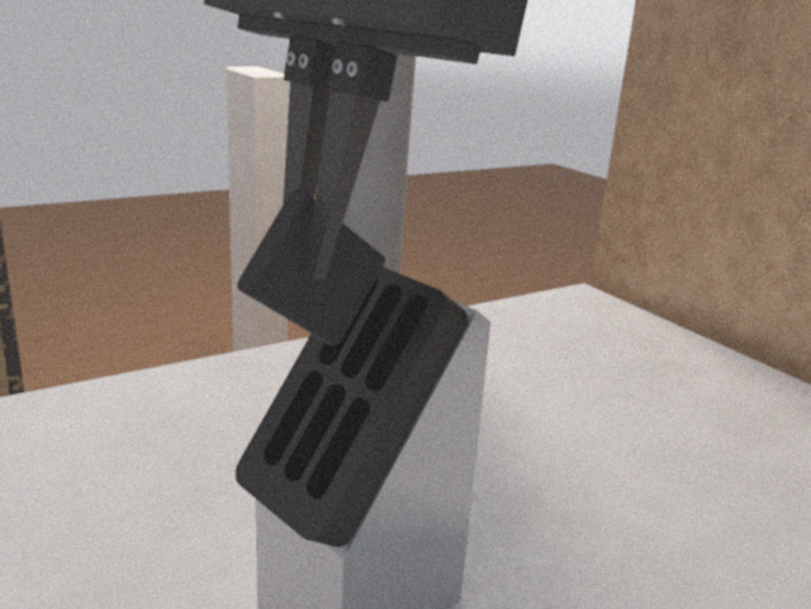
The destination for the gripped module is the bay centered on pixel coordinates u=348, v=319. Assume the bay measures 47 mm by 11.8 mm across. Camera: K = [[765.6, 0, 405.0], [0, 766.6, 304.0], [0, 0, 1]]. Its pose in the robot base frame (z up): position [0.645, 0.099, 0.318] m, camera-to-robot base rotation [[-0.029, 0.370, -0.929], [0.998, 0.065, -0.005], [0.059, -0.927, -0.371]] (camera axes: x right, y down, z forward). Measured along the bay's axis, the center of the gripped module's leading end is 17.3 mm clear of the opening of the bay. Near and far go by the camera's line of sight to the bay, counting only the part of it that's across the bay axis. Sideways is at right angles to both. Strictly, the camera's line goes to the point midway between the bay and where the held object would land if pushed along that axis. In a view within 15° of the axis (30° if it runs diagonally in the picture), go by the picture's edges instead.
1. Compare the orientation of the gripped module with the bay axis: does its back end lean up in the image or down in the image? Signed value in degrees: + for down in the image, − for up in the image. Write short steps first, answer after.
Leading end at (356, 299)
50 mm back along its center line: (280, 246)
If it were straight, that would be at (280, 248)
The difference has a component of 1.4 px up in the image
At about 2.6 px/mm, that's 1.4 / 2.6 = 0.5 mm
Its back end leans asin(0.5 / 50) = 1° that way, so its leading end points down in the image
Answer: -1
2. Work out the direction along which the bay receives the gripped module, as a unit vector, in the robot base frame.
[-0.57, 0.55, -0.61]
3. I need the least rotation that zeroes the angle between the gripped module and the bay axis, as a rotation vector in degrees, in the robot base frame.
[0, 1, 0]
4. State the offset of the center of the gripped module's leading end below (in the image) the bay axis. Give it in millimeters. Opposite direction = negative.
-9.3
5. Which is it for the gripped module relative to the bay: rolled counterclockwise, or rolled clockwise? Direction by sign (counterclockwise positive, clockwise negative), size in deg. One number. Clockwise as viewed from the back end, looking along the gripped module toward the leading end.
0
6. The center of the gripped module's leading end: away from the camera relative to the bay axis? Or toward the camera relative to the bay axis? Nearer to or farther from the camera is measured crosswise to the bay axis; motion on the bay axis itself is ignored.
toward
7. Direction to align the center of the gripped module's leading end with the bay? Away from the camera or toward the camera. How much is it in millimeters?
away, 14.2 mm
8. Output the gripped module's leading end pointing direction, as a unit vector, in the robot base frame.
[-0.56, 0.55, -0.62]
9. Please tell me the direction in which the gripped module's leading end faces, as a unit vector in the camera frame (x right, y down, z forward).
[0.53, 0.40, 0.75]
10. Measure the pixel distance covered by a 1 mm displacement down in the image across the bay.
2.2
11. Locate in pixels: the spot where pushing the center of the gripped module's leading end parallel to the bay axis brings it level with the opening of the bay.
(378, 314)
